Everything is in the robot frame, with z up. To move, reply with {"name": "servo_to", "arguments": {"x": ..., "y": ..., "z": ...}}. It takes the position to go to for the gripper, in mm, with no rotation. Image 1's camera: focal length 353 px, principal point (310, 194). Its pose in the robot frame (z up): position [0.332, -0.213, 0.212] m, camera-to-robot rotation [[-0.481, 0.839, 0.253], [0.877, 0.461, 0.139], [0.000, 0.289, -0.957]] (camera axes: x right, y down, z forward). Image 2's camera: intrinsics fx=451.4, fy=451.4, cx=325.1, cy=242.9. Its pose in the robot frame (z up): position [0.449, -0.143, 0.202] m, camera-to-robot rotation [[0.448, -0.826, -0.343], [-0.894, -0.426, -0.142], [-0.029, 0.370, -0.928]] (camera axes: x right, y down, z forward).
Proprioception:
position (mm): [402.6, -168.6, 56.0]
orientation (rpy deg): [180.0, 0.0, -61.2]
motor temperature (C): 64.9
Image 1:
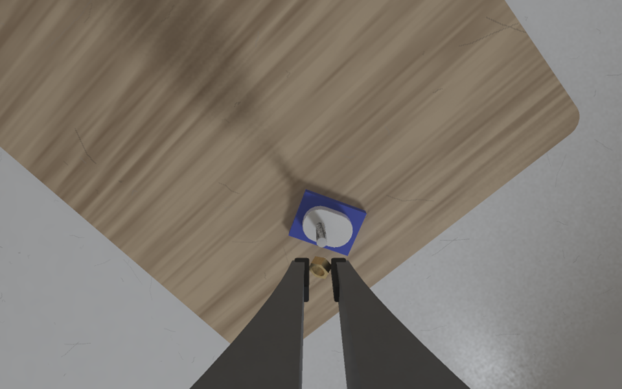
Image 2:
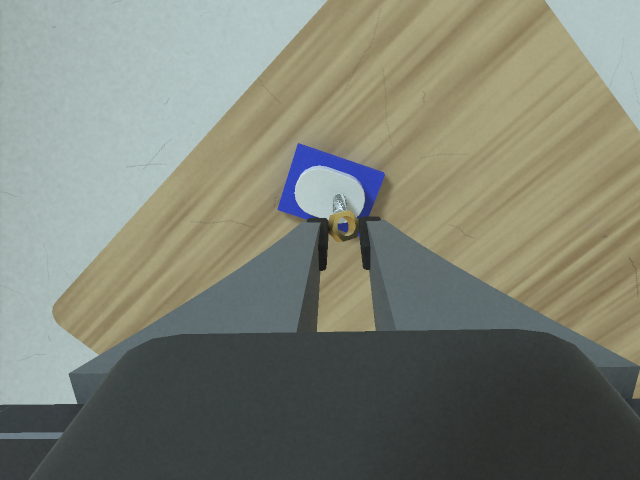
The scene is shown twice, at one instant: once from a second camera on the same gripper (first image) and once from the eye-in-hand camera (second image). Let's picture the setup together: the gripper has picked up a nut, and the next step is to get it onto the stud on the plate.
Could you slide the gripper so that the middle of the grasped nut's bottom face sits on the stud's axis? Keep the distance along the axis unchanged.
{"name": "servo_to", "arguments": {"x": 400.2, "y": -169.7, "z": 56.0}}
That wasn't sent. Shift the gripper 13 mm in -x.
{"name": "servo_to", "arguments": {"x": 389.6, "y": -168.6, "z": 56.0}}
